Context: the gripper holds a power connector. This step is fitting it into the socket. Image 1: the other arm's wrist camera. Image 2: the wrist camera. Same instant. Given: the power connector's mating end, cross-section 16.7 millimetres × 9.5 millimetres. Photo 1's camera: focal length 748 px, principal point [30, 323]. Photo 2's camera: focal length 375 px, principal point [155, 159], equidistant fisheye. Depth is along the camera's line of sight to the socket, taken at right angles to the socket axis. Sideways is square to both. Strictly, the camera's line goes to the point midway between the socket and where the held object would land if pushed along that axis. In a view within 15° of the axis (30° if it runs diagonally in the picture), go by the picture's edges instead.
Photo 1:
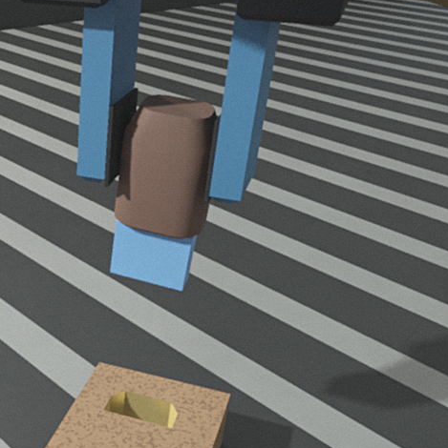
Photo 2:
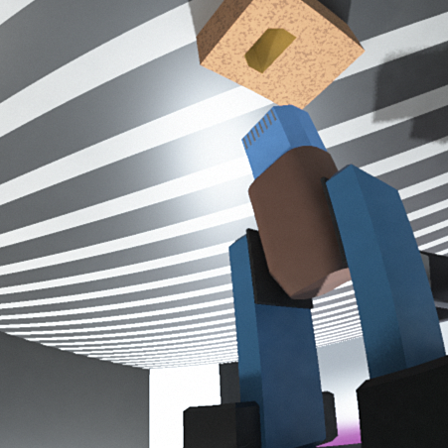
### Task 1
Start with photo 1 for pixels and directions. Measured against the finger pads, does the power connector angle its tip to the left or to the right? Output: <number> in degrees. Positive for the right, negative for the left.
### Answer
-4

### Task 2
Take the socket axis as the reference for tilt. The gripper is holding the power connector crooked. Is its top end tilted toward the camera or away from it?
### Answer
toward

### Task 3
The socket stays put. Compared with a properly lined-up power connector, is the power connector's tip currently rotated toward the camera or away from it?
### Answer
The tip is rotated 5° away from the camera.

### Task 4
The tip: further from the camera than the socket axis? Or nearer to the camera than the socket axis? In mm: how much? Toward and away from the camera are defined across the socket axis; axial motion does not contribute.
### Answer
further, 6.6 mm

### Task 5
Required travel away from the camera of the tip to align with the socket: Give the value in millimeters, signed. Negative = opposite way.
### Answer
-6.6

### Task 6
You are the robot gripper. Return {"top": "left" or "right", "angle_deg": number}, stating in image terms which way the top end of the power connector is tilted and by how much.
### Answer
{"top": "right", "angle_deg": 3}
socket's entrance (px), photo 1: [142, 407]
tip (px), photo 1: [151, 271]
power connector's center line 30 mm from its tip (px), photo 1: [171, 148]
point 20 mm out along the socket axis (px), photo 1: [150, 338]
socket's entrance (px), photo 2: [267, 49]
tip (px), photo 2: [270, 128]
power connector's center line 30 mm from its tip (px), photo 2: [313, 242]
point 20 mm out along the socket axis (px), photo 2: [283, 92]
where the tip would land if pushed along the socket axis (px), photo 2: [246, 46]
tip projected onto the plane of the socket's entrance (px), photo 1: [138, 390]
